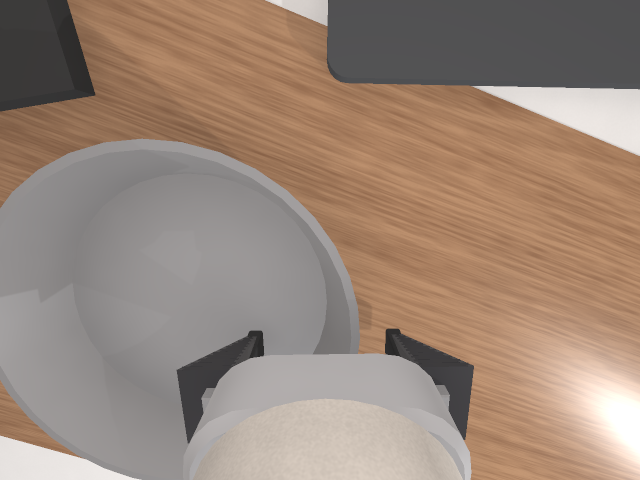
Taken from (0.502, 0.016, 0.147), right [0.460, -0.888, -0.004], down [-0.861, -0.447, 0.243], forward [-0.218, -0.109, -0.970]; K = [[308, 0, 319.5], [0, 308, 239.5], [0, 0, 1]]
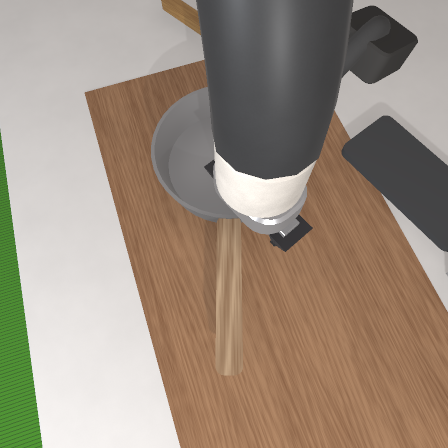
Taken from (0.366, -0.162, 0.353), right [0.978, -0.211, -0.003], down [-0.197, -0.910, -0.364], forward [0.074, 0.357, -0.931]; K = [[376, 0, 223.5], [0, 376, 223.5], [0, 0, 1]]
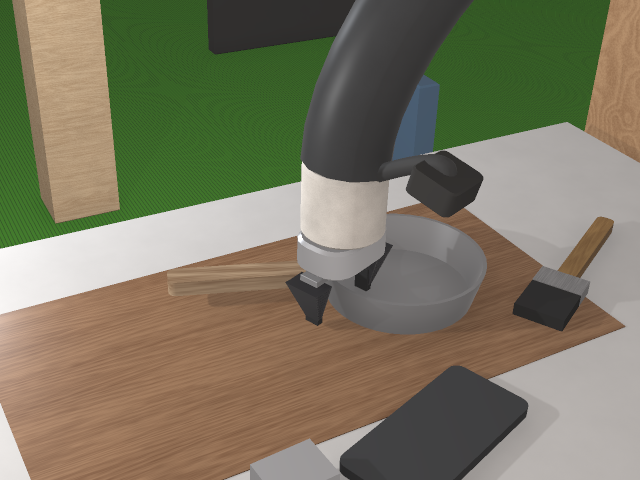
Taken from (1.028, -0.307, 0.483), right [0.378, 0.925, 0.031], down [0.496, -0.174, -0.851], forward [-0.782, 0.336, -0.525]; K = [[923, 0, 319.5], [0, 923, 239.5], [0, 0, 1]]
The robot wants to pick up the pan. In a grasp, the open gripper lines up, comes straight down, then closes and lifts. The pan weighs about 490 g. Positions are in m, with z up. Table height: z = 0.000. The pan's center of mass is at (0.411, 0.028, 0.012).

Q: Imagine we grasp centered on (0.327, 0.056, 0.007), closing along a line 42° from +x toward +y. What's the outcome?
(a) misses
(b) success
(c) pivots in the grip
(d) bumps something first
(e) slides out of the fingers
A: d
